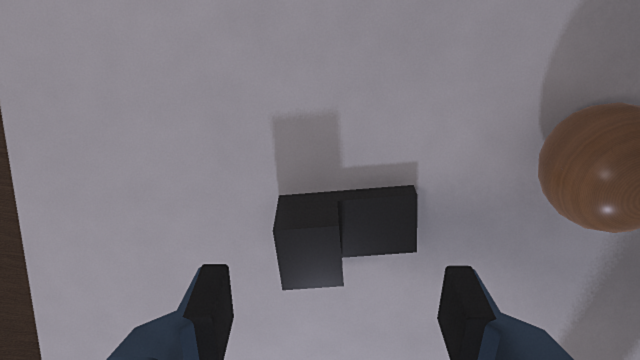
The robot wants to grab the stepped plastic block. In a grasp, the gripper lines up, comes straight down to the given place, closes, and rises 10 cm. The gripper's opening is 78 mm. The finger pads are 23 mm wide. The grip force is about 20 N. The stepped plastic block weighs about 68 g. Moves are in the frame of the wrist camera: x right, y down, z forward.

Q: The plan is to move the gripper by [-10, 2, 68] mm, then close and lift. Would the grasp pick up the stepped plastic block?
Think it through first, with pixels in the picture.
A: Open fingertips: [237, 264] and [387, 265]
Their height above the table: 47 mm
Way in: clear.
Between the pads: nothing. They close 8 mm short of it.
Answer: No.

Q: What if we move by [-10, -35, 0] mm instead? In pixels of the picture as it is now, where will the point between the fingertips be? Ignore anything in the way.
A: [310, 198]

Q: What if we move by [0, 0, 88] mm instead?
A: [330, 254]

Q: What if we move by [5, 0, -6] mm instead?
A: [350, 296]

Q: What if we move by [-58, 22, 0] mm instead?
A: [181, 352]

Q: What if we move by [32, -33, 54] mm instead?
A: [396, 198]

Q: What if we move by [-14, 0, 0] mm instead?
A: [298, 293]

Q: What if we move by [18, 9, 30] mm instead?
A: [375, 295]

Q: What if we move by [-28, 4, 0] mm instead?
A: [261, 302]
